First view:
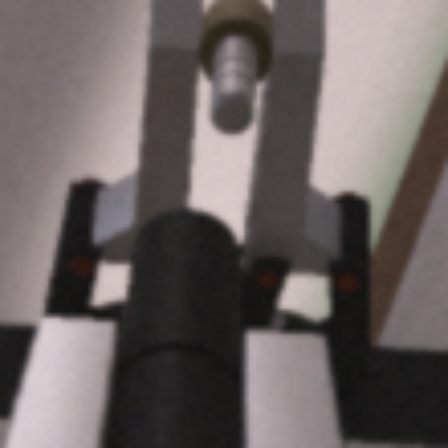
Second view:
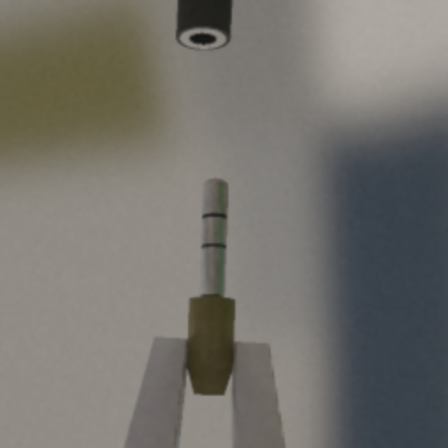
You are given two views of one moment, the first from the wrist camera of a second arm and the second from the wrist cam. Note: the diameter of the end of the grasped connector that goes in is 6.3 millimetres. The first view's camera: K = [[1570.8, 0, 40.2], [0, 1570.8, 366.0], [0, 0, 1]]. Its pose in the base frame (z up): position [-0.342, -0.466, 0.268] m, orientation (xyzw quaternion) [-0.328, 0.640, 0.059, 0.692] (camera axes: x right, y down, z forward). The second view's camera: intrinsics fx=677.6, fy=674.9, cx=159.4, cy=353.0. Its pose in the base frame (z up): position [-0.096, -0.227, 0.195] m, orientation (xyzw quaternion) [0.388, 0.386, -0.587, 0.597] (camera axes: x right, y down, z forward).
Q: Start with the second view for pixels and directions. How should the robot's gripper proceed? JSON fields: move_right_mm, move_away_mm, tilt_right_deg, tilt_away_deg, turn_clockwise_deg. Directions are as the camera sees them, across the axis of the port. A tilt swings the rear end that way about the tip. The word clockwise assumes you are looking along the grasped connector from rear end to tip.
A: {"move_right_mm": -5.0, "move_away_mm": -4.8, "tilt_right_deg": -1, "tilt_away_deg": 5, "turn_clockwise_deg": 0}
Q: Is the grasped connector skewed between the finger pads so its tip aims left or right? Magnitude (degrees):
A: 1.5 degrees left
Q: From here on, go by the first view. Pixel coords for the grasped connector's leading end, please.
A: (231, 115)
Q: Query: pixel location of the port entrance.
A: (186, 257)
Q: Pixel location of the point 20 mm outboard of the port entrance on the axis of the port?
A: (190, 186)
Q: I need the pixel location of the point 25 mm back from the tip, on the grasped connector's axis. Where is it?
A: (235, 64)
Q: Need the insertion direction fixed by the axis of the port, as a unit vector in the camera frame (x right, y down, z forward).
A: [-0.11, 0.53, -0.84]
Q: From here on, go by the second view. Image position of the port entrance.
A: (203, 38)
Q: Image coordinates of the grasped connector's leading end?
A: (216, 180)
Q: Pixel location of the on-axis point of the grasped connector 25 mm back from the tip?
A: (212, 279)
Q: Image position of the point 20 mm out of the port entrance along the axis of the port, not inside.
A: (198, 122)
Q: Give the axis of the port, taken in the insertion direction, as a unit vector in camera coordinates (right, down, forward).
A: [0.05, -1.00, -0.03]
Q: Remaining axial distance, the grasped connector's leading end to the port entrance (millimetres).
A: 33 mm
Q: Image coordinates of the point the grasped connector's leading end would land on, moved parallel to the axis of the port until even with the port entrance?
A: (223, 47)
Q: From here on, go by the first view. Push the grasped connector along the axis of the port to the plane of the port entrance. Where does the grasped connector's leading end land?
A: (229, 224)
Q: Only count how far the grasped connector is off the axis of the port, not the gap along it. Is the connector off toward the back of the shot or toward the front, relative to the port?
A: Toward the front
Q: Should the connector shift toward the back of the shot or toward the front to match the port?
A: Toward the back
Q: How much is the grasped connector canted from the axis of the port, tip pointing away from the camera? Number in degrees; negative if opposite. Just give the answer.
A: -4.9
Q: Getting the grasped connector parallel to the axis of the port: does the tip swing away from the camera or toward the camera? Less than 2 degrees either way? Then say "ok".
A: away
